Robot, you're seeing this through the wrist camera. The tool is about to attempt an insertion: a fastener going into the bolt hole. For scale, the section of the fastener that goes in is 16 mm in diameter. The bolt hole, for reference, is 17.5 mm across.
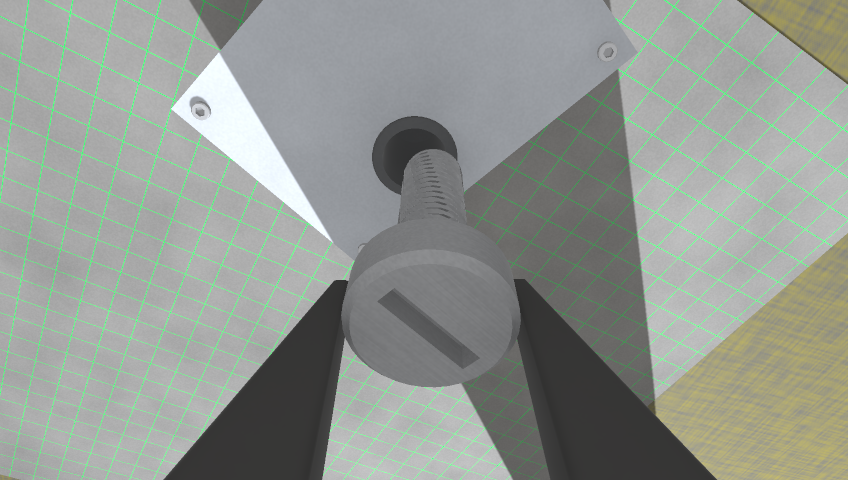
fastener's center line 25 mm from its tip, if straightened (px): (436, 221)
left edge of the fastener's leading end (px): (406, 175)
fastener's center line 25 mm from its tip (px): (432, 221)
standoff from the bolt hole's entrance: 1.8 mm
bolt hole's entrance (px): (414, 159)
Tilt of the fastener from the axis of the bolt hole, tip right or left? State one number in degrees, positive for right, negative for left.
2
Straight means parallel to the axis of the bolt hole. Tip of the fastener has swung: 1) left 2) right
2
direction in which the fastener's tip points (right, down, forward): [0.02, -0.53, 0.85]
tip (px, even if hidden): (433, 175)
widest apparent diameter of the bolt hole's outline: 65 px
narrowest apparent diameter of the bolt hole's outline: 60 px
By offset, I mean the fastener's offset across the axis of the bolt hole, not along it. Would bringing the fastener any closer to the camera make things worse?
No
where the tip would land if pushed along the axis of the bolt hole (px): (432, 172)
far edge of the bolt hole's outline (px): (416, 188)
